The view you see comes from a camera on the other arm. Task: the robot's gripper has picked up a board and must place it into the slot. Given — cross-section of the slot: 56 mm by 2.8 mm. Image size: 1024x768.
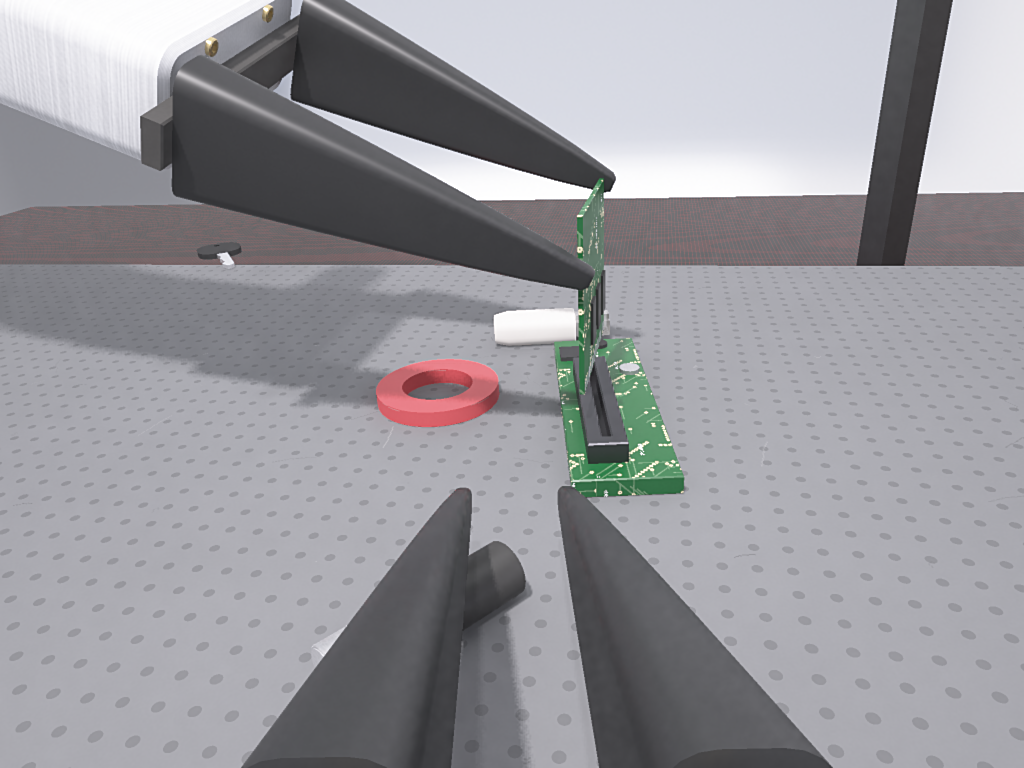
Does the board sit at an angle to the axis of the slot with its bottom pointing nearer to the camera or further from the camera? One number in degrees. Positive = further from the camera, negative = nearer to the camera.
0.0

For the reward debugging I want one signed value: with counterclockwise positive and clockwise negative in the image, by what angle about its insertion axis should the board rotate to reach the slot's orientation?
12.3°

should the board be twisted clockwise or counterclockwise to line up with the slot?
counterclockwise

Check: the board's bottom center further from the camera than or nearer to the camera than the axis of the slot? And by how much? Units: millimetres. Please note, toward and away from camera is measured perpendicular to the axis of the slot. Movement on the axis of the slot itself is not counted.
4 mm further

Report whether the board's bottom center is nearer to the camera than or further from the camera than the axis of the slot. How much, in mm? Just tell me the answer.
4 mm further
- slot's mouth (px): (597, 394)
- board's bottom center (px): (592, 358)
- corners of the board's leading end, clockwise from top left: (599, 329), (603, 329), (585, 393), (579, 393)
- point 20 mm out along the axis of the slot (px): (597, 340)
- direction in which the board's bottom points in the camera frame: [0.05, 0.90, 0.43]
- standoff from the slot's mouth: 12 mm
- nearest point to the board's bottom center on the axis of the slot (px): (597, 363)
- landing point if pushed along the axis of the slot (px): (592, 389)
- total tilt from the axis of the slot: 0.0°
